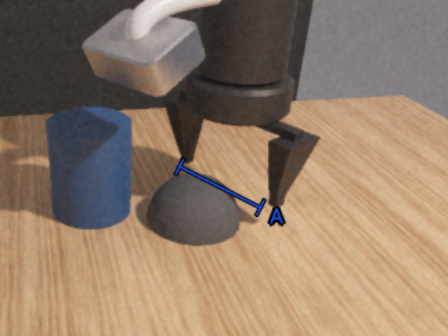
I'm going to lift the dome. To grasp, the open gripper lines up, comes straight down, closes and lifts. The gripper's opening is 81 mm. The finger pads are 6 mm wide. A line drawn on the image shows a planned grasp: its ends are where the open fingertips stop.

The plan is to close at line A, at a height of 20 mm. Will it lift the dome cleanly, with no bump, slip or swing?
No.
